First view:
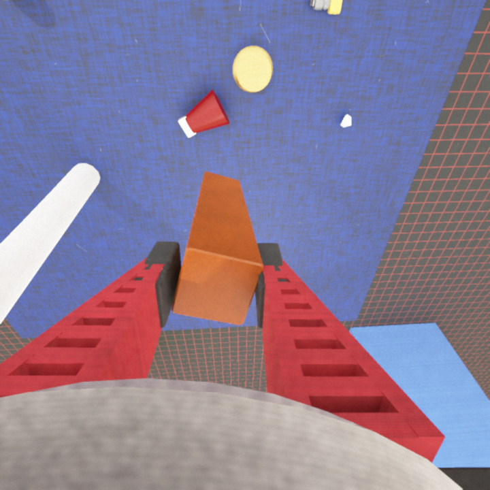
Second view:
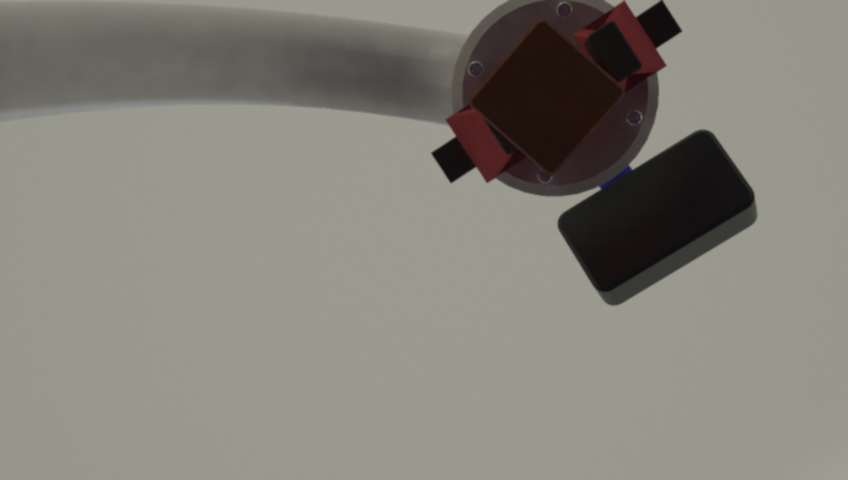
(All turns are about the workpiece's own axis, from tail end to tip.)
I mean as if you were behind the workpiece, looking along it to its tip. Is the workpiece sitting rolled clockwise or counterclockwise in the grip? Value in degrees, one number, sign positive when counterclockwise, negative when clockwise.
-15

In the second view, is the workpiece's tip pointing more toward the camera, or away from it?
toward

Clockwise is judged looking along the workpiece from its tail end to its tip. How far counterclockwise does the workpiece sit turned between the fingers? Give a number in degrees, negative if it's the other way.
-15

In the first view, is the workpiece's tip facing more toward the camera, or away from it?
away
